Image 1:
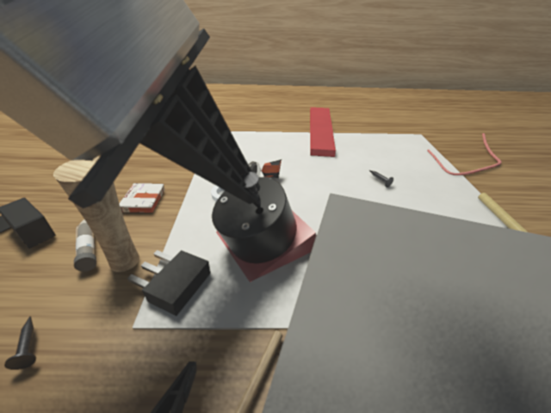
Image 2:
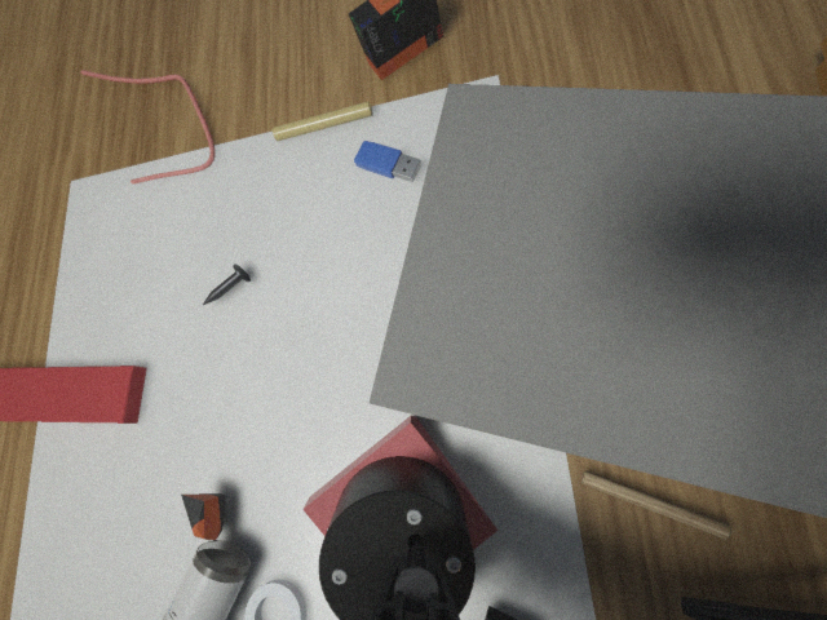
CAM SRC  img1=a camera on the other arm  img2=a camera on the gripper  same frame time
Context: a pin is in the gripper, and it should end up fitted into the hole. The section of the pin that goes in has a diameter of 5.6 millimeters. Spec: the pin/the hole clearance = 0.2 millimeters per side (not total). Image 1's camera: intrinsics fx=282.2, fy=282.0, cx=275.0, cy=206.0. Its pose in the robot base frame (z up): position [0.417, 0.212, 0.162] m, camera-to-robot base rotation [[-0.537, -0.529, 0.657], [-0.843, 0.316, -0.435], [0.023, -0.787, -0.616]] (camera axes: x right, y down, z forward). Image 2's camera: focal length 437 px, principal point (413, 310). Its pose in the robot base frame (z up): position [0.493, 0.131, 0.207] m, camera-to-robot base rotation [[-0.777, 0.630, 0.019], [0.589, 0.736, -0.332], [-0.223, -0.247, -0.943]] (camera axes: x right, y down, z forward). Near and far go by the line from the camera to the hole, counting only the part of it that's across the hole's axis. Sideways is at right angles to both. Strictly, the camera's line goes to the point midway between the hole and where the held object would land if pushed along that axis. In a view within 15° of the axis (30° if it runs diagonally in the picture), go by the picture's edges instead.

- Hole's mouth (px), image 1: (259, 210)
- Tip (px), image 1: (259, 209)
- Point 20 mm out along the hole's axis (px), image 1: (249, 190)
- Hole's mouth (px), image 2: (416, 542)
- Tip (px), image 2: (416, 542)
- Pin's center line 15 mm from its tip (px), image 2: (416, 565)
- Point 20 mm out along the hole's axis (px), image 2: (416, 578)
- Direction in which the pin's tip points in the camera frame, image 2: [0.01, 0.05, 1.00]
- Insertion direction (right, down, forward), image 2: [0.01, -0.02, 1.00]
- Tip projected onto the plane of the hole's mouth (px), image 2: (416, 540)
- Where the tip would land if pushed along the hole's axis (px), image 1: (260, 210)
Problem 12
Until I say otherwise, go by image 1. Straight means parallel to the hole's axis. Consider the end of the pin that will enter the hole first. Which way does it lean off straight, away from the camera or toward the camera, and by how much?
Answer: Away from the camera, 1.9°
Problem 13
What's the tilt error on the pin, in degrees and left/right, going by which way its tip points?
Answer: 3.6° left
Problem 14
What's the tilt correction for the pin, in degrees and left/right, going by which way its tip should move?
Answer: 3.6° right
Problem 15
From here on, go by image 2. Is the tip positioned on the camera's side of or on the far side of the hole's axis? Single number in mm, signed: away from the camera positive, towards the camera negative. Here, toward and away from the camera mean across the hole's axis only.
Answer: -0.7
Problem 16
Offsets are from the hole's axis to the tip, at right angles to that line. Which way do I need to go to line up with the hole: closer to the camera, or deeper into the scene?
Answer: Deeper into the scene.
